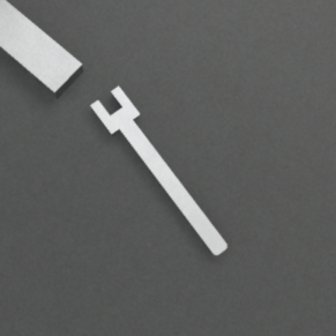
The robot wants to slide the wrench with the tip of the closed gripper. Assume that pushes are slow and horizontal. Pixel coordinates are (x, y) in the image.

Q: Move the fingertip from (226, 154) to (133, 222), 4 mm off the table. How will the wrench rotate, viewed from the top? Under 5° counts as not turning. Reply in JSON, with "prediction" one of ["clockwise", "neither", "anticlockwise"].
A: {"prediction": "clockwise"}
